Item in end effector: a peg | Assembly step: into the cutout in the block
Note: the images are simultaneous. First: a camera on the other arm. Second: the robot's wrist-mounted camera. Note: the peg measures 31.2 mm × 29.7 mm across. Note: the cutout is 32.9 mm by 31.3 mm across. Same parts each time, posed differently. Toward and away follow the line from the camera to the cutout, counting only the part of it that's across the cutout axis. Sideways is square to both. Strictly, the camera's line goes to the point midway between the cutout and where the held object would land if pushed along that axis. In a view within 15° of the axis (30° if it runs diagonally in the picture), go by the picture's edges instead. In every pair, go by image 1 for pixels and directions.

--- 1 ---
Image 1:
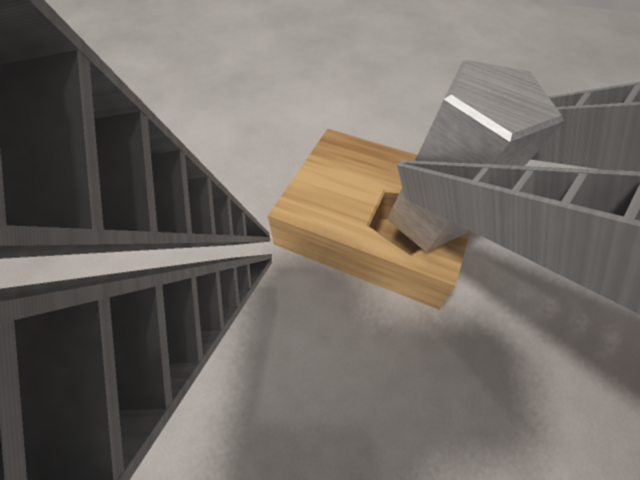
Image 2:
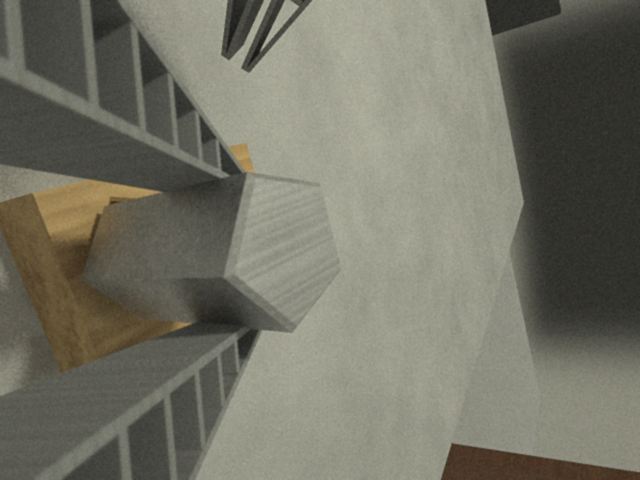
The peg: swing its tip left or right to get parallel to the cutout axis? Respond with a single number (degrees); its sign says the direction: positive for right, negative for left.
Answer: 7
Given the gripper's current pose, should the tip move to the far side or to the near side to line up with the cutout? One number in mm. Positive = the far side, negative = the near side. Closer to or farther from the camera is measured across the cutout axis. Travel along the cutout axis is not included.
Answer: 0.1
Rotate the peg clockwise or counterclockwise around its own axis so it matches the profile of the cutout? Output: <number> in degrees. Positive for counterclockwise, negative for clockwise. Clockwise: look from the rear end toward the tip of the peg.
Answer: 2
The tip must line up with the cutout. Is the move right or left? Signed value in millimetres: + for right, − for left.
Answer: -5.7
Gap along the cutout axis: 3.1 mm

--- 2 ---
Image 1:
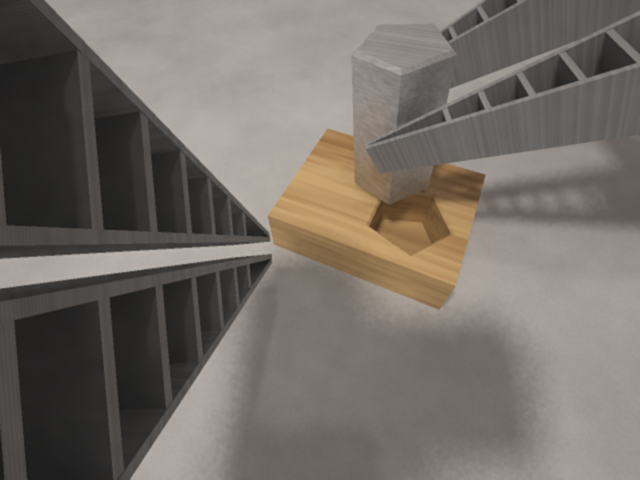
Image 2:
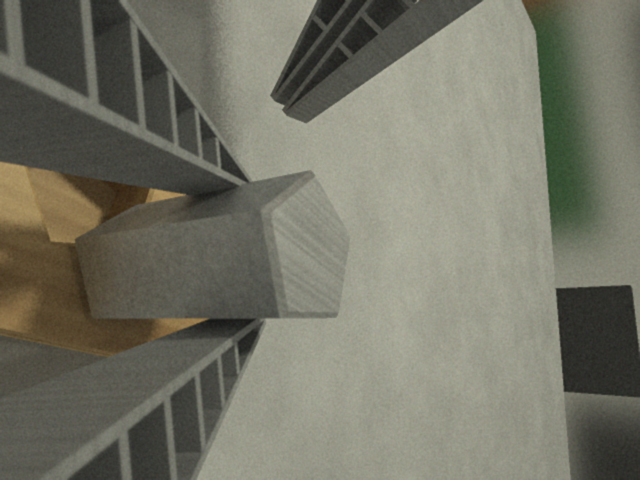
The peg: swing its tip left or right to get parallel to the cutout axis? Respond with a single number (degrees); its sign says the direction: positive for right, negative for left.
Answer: -5
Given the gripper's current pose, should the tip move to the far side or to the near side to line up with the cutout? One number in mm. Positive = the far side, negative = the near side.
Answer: -17.8
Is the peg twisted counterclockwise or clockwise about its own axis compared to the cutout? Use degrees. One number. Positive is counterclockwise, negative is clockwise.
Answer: -3
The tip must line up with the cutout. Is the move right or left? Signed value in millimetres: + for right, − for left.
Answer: 11.7
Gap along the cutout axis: 1.7 mm

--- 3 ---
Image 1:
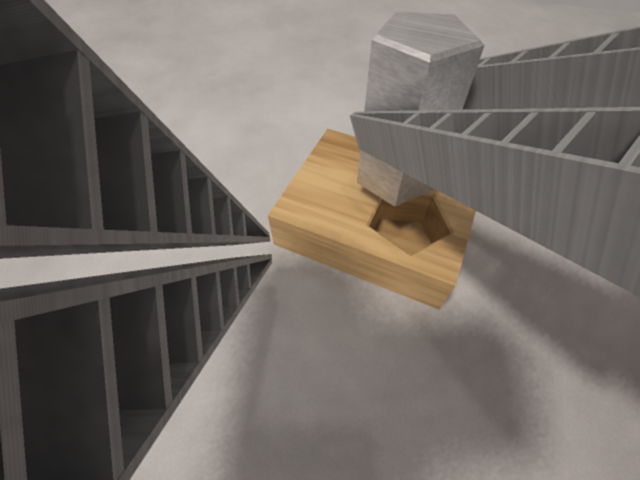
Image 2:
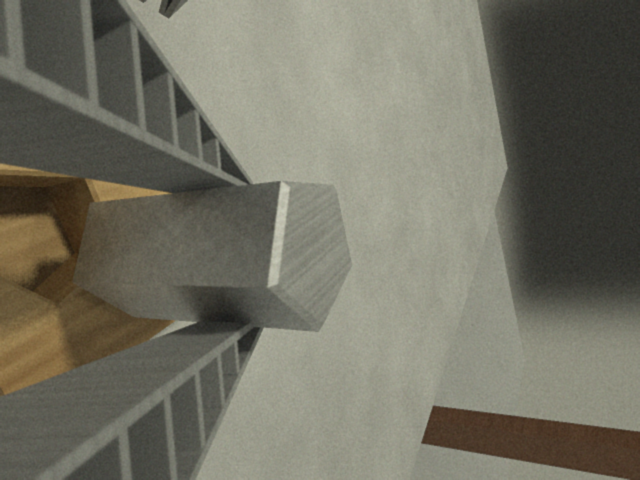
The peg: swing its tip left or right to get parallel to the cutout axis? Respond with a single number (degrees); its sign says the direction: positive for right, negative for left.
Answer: -1
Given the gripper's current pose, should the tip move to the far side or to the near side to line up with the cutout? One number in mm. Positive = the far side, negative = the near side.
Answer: -12.0
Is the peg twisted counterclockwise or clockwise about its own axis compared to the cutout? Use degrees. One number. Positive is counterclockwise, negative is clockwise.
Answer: -1
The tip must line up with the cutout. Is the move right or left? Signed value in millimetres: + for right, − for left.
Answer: 10.1
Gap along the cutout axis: 7.2 mm

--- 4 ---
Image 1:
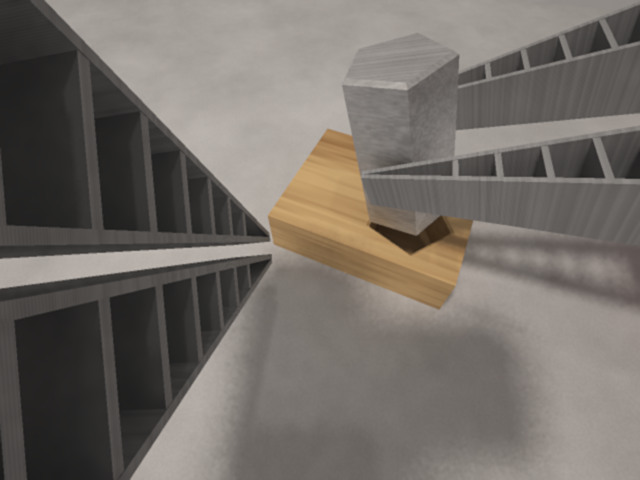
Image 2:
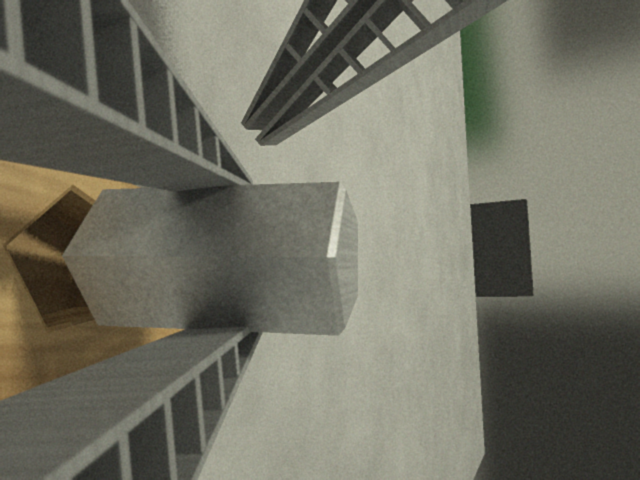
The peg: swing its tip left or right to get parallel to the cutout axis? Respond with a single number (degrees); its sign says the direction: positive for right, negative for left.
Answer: -15
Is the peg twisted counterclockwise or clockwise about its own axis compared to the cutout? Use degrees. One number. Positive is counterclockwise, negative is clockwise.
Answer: 10
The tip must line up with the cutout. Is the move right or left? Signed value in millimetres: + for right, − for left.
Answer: 2.1
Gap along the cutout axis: 7.2 mm
